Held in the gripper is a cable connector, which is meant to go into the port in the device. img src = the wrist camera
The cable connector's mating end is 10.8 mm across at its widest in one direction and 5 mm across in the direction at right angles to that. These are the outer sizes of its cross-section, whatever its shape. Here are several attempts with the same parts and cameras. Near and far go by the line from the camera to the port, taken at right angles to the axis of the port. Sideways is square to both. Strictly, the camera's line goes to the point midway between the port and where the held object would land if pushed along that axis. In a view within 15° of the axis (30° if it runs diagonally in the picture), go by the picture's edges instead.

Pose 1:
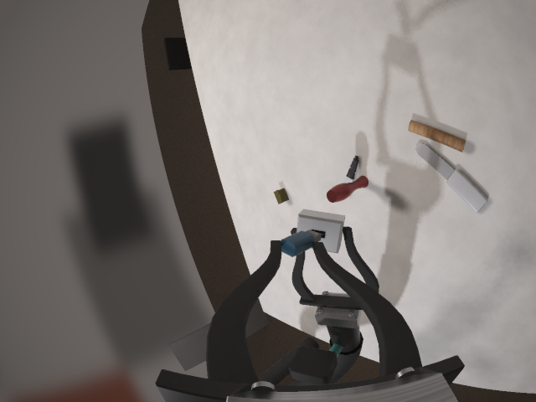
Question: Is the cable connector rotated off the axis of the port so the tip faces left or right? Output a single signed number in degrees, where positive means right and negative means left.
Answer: +21
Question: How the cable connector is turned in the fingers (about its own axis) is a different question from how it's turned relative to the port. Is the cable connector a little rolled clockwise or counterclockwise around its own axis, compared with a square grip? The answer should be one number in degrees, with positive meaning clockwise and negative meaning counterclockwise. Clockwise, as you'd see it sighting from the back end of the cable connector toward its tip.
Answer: -2
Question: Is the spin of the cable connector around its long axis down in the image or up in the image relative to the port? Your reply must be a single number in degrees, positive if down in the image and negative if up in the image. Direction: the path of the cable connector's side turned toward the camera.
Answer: 0
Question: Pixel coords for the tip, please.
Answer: (315, 234)
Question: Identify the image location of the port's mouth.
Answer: (317, 233)

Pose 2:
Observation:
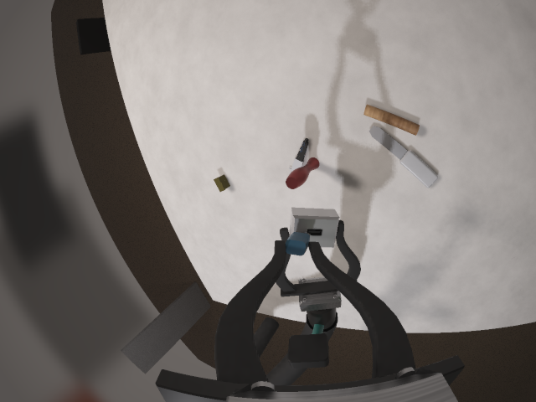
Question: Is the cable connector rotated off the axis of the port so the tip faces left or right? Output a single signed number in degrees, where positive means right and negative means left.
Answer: +11
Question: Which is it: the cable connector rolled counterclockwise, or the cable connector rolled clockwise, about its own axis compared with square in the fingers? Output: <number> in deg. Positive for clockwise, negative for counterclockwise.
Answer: +2
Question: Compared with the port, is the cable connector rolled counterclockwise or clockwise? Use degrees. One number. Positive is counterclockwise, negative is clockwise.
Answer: 0
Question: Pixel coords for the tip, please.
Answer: (302, 235)
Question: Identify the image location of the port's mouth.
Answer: (314, 232)

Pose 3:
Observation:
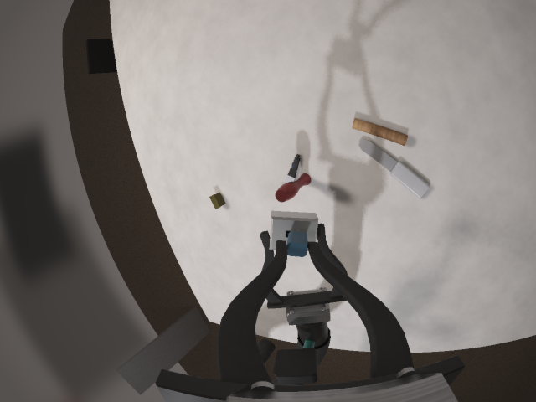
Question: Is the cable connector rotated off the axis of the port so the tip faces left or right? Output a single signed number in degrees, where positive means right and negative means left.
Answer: +6
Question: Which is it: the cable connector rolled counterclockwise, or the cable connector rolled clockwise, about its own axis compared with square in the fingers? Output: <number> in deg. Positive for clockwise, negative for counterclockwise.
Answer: 0
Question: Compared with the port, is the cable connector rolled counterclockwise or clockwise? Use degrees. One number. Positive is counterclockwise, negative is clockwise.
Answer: 0
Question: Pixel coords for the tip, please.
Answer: (298, 232)
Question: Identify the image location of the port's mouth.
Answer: (293, 234)

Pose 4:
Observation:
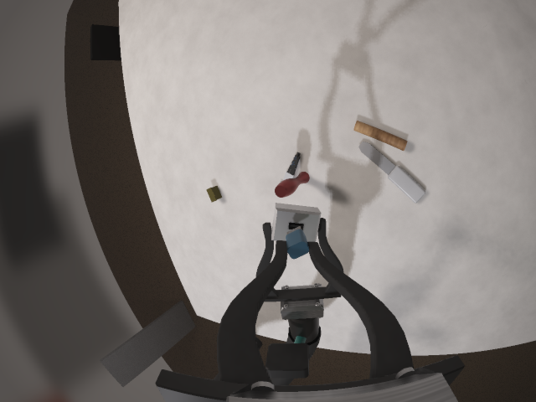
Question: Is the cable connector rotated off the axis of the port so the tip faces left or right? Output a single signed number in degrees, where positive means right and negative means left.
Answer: +1
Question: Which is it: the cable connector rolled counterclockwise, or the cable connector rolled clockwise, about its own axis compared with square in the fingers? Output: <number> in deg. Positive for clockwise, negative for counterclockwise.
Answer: -31
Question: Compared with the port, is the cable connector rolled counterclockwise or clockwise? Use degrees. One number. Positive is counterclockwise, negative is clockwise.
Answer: +35
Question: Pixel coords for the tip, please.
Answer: (294, 231)
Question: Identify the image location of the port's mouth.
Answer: (296, 226)

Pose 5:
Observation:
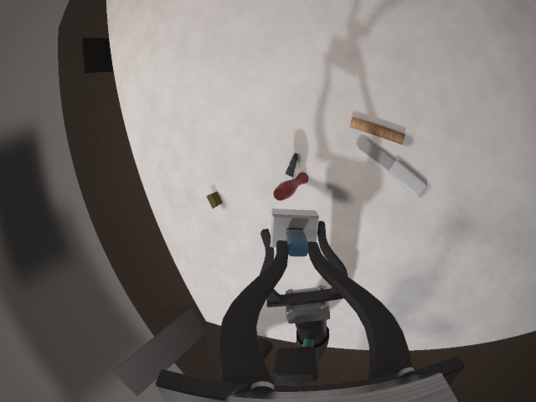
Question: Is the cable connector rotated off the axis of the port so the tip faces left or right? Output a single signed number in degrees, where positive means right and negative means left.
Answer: 0
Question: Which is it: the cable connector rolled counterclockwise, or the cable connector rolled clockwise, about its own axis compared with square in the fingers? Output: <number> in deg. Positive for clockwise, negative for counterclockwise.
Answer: 0
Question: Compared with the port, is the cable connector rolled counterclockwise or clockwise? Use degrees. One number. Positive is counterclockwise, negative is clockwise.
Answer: 0
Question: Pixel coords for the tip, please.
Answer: (294, 232)
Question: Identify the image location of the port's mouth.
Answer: (294, 231)

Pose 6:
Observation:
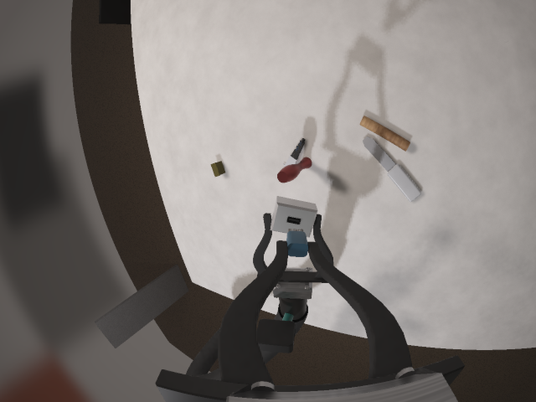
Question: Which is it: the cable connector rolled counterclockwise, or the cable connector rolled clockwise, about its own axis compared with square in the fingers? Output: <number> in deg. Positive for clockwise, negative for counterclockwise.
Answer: 0
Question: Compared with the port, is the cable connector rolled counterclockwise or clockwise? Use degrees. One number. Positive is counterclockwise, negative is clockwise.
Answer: +9
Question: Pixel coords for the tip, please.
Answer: (295, 231)
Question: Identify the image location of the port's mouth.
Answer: (293, 220)

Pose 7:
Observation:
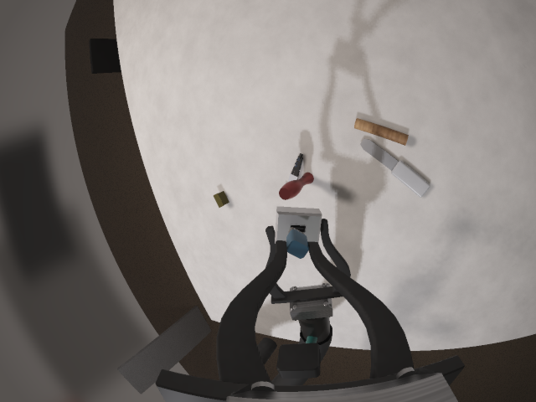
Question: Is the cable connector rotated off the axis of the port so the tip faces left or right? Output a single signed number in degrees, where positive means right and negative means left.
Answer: +2
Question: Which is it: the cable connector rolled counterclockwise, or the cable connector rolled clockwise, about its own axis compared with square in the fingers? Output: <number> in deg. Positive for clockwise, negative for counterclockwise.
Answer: +26
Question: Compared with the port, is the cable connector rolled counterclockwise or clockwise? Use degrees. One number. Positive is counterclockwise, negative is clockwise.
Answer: -26
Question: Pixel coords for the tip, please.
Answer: (296, 232)
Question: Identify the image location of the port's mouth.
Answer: (297, 228)

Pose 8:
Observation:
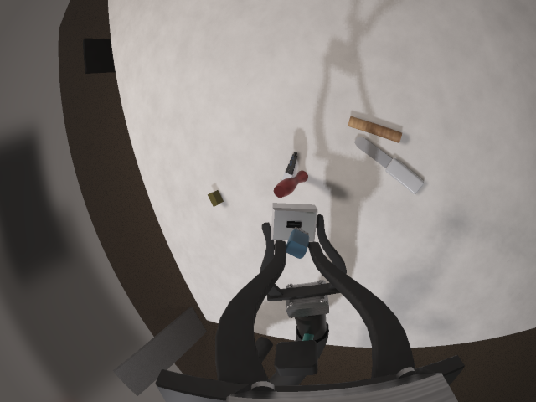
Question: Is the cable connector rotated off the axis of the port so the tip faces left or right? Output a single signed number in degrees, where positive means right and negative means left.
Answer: +11
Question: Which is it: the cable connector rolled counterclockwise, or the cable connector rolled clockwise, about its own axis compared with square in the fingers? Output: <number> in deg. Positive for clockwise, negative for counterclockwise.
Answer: +21
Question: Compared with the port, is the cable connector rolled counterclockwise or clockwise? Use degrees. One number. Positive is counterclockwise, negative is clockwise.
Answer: -21
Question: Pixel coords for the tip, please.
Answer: (300, 232)
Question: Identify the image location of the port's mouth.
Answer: (294, 224)
